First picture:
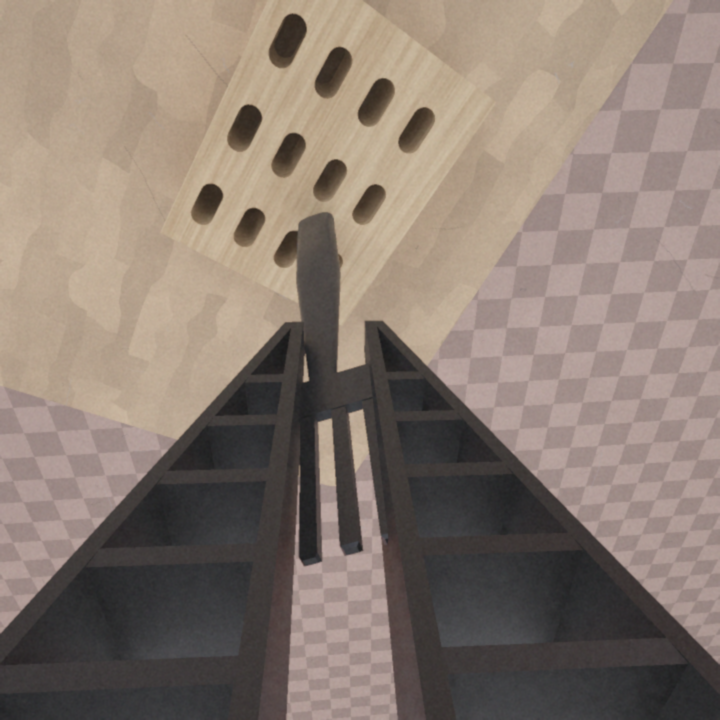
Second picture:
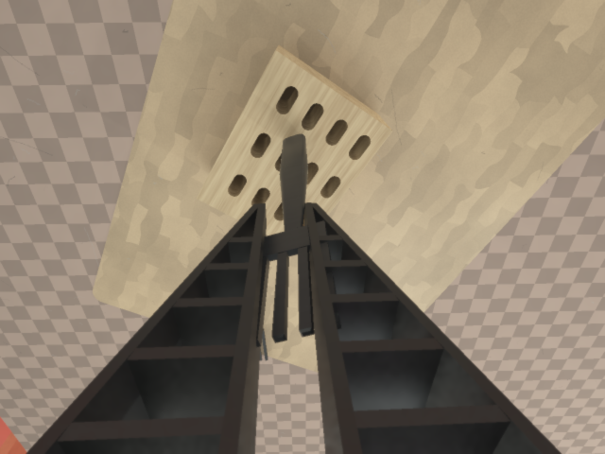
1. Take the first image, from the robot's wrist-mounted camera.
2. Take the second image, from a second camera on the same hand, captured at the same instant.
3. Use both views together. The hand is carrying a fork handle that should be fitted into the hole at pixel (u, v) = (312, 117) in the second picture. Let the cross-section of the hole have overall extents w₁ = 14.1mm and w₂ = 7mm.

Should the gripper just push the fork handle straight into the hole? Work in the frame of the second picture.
No. Roll the fork handle 41° counterclockwise, as seen from its rear end. Move the fork handle 9.0 mm right and 10.3 mm up in the image. Then push it straight in.
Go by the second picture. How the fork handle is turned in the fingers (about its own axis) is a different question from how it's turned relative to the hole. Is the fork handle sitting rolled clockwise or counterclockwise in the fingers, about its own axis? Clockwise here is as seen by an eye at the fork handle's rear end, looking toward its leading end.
Counterclockwise
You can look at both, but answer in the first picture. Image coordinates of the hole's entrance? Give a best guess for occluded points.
(289, 249)
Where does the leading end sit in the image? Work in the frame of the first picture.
(315, 218)
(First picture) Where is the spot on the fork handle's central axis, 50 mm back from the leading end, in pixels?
(318, 285)
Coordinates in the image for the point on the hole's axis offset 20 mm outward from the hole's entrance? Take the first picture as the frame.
(287, 274)
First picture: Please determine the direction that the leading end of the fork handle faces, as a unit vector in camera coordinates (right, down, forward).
[-0.08, -0.54, 0.84]
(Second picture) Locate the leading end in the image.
(294, 138)
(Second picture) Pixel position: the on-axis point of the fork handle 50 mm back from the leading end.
(293, 176)
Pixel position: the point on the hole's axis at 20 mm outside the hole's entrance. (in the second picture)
(314, 128)
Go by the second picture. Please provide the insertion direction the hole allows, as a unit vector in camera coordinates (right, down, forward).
[-0.01, -0.51, 0.86]
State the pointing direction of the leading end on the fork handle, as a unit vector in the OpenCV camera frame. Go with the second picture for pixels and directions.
[-0.01, -0.51, 0.86]
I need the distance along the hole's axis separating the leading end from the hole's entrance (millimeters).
0.1 mm
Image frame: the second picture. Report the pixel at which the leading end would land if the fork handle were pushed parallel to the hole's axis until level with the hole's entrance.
(294, 138)
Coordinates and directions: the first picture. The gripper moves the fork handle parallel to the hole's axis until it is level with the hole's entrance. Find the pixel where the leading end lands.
(315, 218)
